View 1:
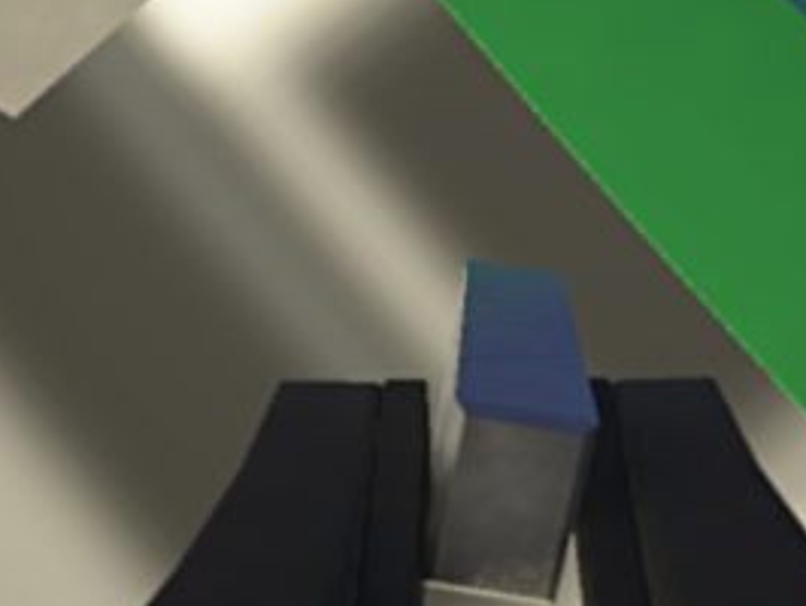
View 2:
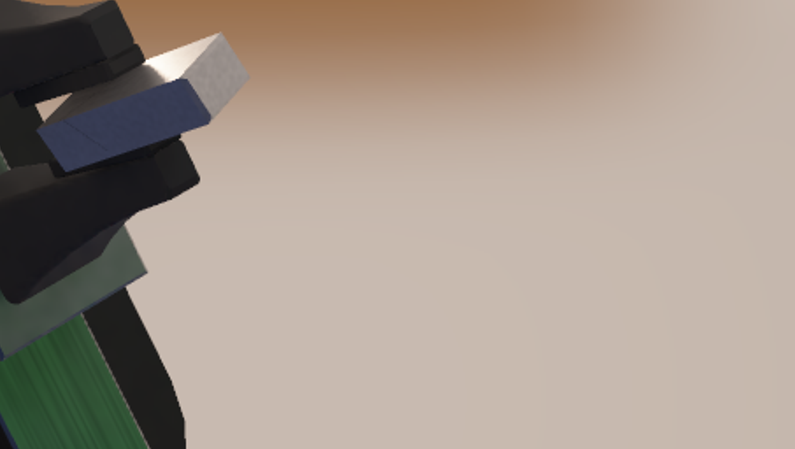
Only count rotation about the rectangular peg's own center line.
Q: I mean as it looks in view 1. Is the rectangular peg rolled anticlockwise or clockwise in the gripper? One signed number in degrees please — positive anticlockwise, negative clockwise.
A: -11.8

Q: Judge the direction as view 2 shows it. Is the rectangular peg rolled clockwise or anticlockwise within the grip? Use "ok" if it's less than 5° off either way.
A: anticlockwise

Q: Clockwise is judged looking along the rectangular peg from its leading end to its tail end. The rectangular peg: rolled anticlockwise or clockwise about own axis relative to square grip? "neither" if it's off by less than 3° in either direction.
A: anticlockwise

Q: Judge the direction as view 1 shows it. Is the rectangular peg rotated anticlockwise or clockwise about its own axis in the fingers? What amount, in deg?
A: 11.8° clockwise
